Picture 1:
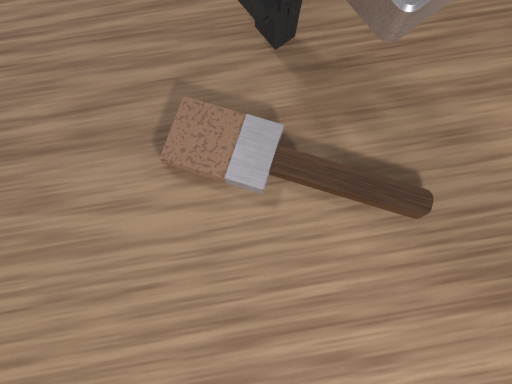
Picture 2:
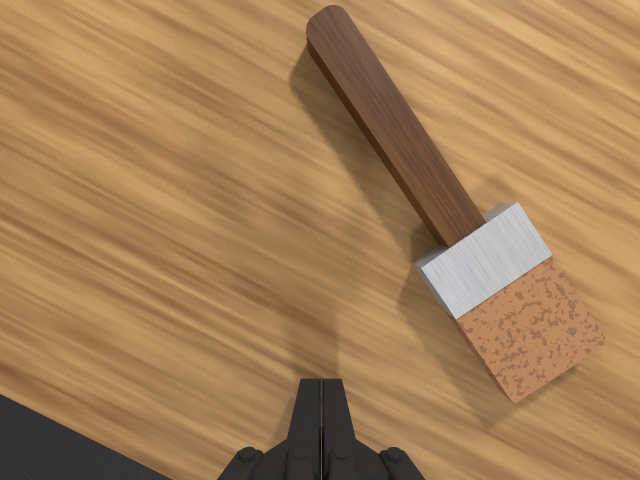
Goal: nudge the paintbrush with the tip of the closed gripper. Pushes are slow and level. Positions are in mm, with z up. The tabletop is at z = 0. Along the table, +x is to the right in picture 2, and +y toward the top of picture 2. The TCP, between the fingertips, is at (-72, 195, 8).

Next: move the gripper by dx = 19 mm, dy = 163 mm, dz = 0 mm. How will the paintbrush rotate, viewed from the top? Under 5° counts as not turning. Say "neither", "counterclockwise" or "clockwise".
clockwise

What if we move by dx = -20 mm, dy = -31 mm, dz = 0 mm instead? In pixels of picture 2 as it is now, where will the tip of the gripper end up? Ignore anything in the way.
(276, 472)

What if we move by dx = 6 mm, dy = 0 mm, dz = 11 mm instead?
(335, 420)

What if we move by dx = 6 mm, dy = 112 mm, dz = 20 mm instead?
(339, 129)
